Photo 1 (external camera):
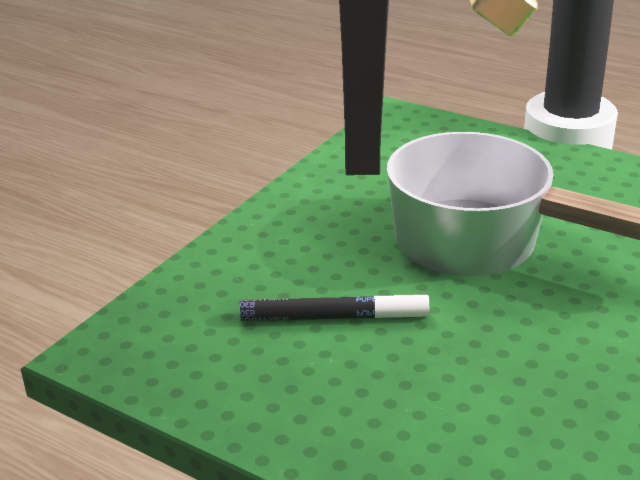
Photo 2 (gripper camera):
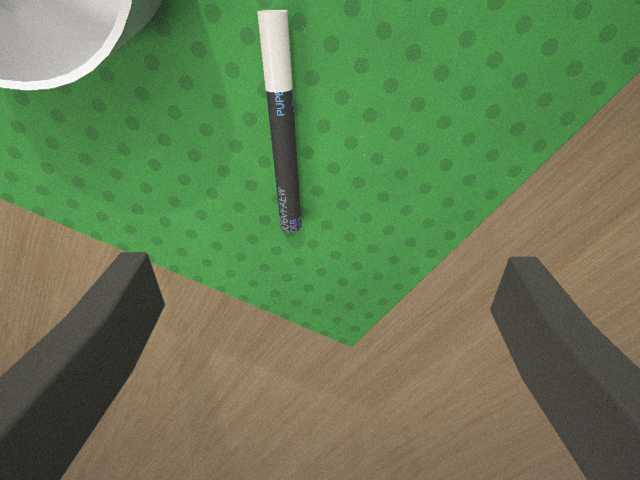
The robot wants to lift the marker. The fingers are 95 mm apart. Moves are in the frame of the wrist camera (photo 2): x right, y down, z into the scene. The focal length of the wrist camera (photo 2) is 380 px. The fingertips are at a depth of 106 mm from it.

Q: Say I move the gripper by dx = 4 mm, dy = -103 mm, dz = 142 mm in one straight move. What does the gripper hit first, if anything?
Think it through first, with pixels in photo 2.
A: Path of the gripper's tip: [326, 283] to [328, 100]
Height above the table: 167 mm to -8 mm
After 168 mm, a finger hits the table at [417, 87].
Answer: The table

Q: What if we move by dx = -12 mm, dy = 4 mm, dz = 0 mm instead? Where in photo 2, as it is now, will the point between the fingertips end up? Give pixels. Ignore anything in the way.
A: [282, 298]

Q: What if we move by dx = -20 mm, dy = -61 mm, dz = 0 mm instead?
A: [255, 62]
